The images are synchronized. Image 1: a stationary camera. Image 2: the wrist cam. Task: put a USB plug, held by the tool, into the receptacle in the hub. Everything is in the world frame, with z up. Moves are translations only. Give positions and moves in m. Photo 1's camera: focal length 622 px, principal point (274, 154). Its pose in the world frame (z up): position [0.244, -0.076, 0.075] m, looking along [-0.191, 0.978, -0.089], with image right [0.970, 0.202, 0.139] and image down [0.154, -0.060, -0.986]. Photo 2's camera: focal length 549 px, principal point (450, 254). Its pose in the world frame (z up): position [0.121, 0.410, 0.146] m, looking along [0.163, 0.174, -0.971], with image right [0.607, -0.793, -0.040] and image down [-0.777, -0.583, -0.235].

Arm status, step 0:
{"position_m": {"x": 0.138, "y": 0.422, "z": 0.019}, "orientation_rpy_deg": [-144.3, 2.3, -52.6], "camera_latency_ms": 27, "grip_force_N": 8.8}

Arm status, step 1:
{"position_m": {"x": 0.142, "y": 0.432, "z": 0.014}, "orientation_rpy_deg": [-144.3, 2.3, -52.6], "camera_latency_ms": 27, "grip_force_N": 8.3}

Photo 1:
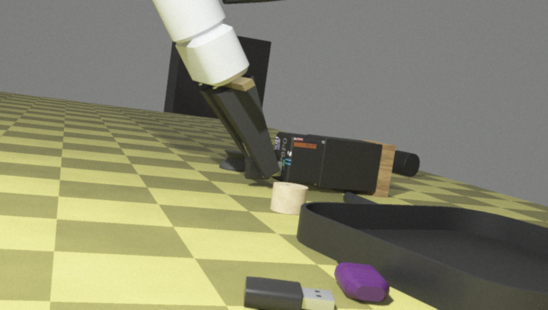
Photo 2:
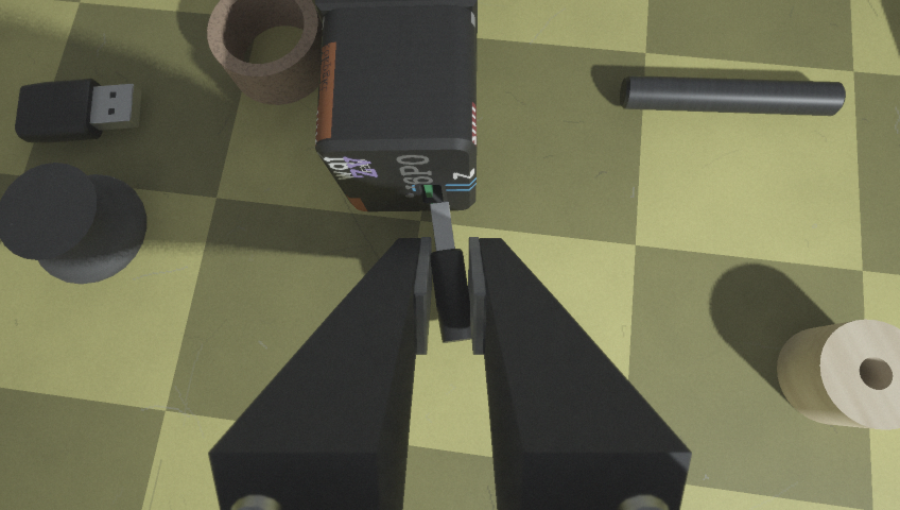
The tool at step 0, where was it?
{"x": 0.138, "y": 0.422, "z": 0.019}

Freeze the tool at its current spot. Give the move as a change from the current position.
{"x": 0.000, "y": 0.000, "z": 0.000}

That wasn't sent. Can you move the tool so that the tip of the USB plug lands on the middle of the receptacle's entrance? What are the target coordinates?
{"x": 0.143, "y": 0.435, "z": 0.017}
